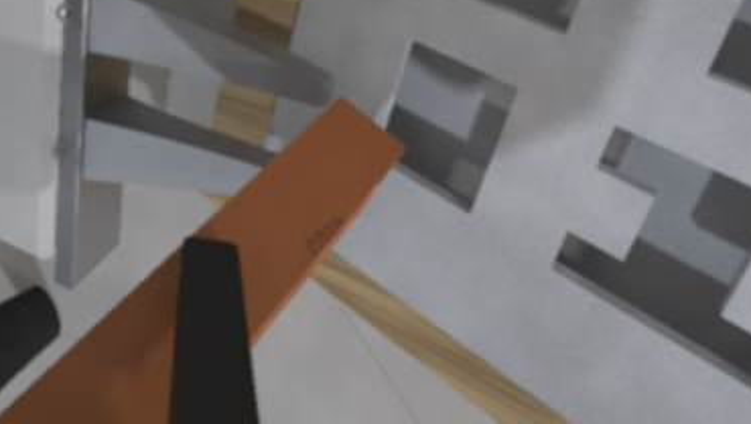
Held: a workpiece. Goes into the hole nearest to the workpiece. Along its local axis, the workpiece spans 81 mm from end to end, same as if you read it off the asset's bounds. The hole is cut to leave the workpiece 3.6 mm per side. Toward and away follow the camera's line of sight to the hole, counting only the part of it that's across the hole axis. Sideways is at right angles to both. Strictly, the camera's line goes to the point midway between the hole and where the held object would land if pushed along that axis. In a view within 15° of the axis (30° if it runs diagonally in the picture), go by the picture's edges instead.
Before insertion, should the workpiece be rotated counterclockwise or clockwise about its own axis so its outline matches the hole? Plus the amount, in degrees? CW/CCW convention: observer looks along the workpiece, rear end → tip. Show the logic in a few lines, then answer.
Across its tip, its midline runs from (327, 131) to (380, 176)
Matched to the hole, that would run from (325, 136) to (382, 170)
So it's rolled about 14° clockwise
Answer: Counterclockwise, 14°
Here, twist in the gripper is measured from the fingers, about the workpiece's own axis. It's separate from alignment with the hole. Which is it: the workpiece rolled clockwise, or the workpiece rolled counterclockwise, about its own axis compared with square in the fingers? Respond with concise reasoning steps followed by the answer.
Across its tip, its midline runs from (327, 131) to (380, 176)
Square in the fingers, that would run from (325, 136) to (382, 170)
So it's rolled about 14° clockwise
Answer: Clockwise
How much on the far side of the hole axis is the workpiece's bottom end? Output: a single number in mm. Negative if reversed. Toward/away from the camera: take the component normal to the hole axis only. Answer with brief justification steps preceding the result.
Tip at (353, 153), hole at (439, 125)
Gap along the axis ≈ 15.9 mm
Pushed straight in, it lands at (388, 123)
Its miss has a component of 35.8 px away from the camera
Scale that way ≈ 4.25 px/mm
Offset = 35.8 / 4.25 = 8.4 mm
Answer: +8.4
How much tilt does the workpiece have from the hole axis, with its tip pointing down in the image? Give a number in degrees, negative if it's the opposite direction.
-5
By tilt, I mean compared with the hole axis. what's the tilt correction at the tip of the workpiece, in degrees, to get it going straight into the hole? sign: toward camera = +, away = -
-9°
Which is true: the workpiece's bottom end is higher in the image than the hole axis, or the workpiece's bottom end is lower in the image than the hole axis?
Higher
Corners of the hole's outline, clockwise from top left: (409, 38), (518, 88), (470, 214), (372, 156)
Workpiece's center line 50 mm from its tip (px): (164, 358)
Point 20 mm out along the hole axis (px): (397, 166)
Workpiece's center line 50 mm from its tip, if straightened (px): (169, 307)
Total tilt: 11°
